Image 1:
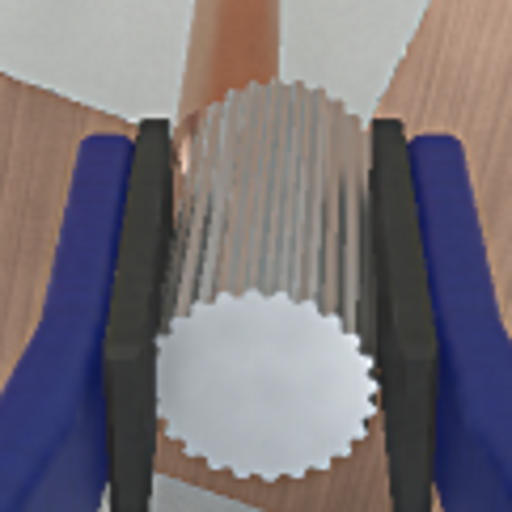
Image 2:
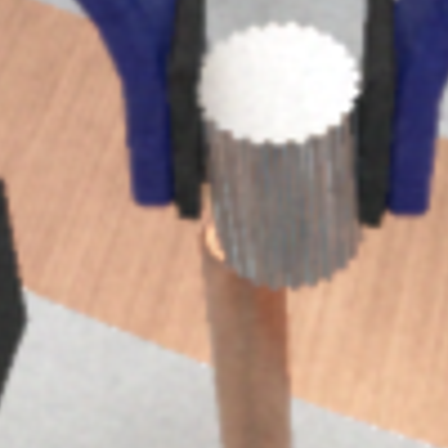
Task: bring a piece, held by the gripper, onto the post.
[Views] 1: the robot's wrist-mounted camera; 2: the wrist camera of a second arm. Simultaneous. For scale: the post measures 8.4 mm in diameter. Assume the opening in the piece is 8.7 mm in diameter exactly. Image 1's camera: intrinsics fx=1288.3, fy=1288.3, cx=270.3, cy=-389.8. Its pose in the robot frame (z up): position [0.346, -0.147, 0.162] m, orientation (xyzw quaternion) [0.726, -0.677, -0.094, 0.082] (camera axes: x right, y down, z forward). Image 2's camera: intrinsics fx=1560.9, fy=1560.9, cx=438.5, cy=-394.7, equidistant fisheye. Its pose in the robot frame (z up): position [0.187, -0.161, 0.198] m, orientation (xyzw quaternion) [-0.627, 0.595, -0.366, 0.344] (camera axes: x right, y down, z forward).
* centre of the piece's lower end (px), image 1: x=282, y=159
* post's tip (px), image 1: x=223, y=156
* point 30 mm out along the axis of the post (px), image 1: x=190, y=507
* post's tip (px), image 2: x=241, y=235
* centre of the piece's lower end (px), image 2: x=290, y=232
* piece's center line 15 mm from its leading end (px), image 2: x=280, y=131
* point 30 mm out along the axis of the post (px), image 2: x=229, y=19
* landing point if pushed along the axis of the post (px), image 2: x=290, y=234
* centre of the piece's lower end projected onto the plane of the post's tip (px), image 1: x=282, y=155

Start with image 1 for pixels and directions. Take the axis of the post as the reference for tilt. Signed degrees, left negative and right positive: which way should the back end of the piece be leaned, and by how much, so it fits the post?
+3°

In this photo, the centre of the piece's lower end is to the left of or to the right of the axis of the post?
right

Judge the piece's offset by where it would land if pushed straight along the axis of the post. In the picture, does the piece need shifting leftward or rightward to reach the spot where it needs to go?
It needs shifting leftward.

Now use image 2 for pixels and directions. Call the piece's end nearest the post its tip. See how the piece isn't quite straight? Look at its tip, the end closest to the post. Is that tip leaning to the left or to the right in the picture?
Right
